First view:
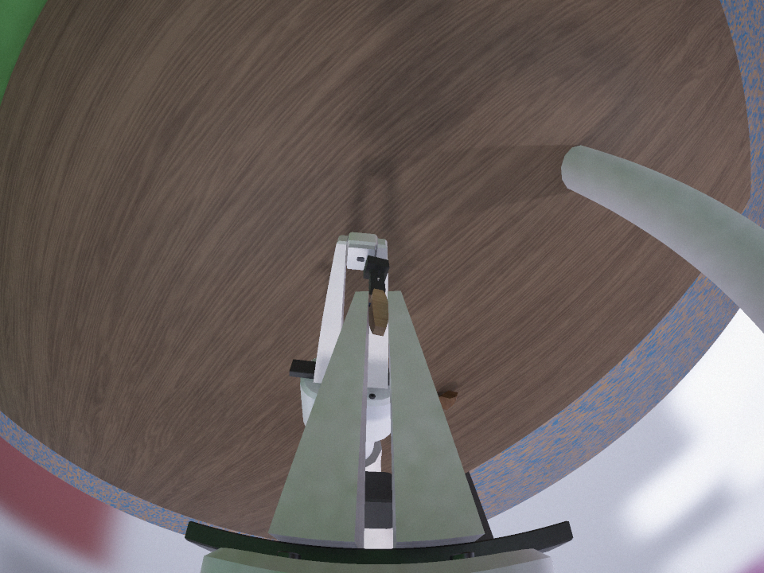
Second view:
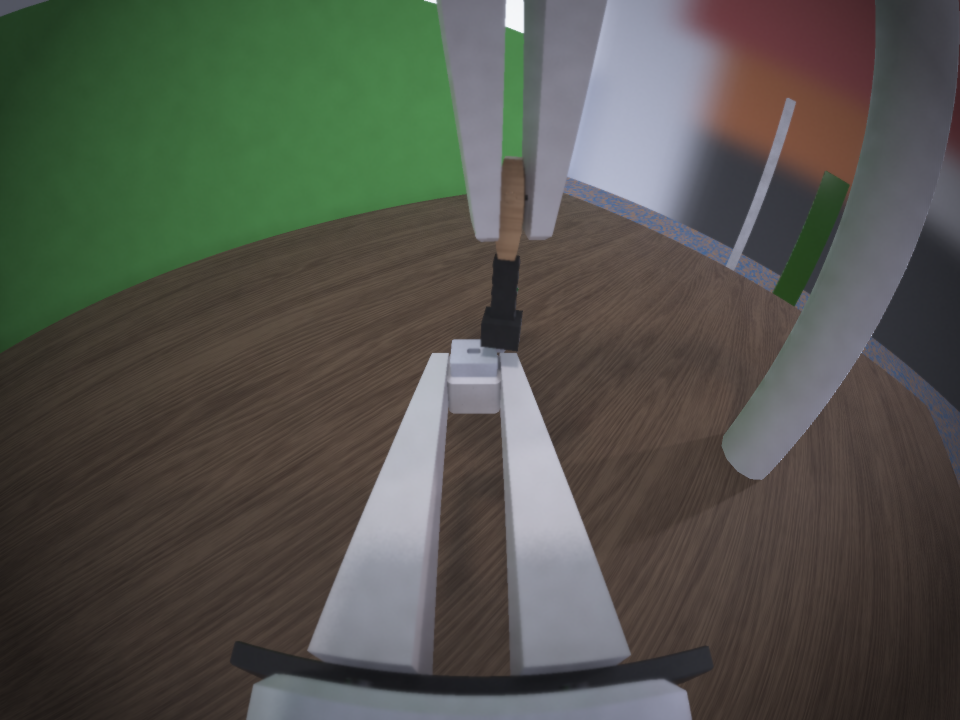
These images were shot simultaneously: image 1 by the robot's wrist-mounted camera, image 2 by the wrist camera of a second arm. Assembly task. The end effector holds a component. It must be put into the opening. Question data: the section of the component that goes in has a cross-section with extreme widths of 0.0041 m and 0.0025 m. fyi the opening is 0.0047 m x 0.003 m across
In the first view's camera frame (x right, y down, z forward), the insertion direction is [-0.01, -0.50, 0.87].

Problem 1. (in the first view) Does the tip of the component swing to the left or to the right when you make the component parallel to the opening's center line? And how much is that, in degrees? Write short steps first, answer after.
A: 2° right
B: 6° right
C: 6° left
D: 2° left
Tip at (375, 261)
50 mm back along its center line: (378, 310)
If it were straight, that would be at (375, 308)
The difference has a component of 3.4 px to the right
At about 2.17 px/mm, that's 3.4 / 2.17 = 1.6 mm
Its rear end leans asin(1.6 / 50) = 2° that way, so its tip points to the left
=> A
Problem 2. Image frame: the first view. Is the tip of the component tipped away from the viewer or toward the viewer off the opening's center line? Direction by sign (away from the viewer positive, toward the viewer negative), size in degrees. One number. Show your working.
If it were straight, the component would be seen about 25° from end-on
It's seen about 27° from end-on
Its rear end leans 27 - 25 = 2° away from the viewer, so its tip points toward the viewer
=> -2
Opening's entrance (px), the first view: (360, 259)
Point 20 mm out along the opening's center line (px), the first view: (358, 274)
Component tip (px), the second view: (500, 351)
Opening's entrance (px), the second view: (473, 351)
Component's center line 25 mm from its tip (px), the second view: (504, 287)
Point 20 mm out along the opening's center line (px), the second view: (473, 300)
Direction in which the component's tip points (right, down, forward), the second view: [-0.03, 0.78, 0.63]
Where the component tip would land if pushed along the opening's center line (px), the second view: (499, 351)
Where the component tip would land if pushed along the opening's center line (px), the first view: (375, 261)
